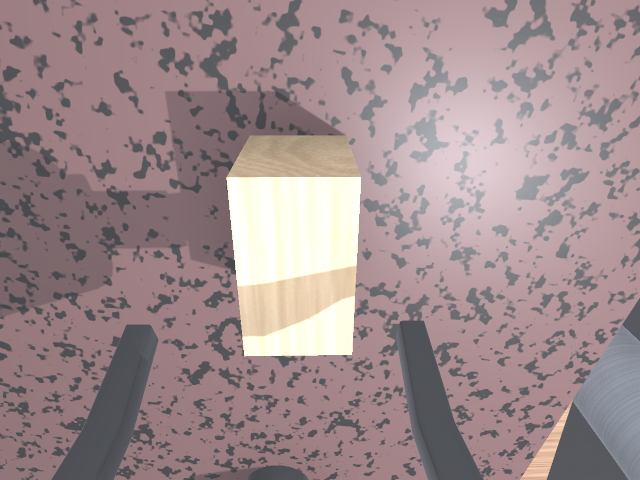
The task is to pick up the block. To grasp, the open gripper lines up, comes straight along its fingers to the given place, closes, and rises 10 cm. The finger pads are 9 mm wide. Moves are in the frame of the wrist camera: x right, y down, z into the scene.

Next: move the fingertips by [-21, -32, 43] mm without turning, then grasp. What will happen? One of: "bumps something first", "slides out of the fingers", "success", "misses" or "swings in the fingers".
bumps something first
